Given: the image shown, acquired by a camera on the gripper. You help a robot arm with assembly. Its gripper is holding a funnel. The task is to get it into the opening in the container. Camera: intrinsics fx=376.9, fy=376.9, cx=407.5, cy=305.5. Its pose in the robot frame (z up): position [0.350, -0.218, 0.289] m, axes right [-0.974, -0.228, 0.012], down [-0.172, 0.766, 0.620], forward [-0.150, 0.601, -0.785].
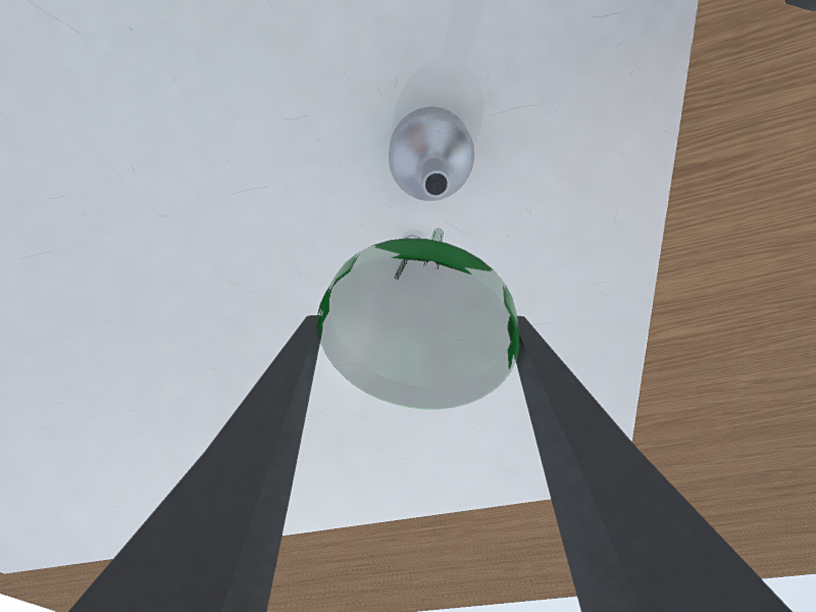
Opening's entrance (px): (436, 184)
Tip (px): (438, 232)
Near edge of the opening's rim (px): (434, 173)
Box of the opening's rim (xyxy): [425, 173, 447, 195]
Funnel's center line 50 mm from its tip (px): (425, 290)
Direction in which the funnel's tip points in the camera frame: [0.16, -0.59, 0.79]
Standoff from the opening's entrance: 59 mm
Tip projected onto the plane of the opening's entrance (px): (431, 187)
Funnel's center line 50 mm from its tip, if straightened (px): (448, 294)
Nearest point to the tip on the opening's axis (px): (445, 229)

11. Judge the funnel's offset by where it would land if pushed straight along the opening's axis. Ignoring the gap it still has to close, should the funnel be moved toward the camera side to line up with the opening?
Yes

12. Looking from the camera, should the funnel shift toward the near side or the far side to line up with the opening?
Near side

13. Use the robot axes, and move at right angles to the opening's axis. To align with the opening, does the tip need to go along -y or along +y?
-y

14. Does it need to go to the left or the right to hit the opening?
right

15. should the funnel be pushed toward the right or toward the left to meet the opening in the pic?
toward the right

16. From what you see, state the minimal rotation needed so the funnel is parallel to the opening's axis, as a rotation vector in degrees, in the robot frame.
[1, -10, 0]

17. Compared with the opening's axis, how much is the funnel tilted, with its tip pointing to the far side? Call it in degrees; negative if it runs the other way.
+3

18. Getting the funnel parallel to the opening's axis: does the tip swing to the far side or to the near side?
Near side

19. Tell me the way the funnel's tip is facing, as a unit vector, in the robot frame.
[-0.17, -0.02, -0.99]

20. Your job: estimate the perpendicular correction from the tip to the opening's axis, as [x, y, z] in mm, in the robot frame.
[-2.6, -2.3, 0.0]

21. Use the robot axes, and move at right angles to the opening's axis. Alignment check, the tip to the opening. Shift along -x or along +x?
-x

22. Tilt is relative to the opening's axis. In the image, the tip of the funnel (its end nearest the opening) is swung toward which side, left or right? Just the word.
right

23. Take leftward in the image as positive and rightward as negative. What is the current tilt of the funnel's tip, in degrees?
-9°
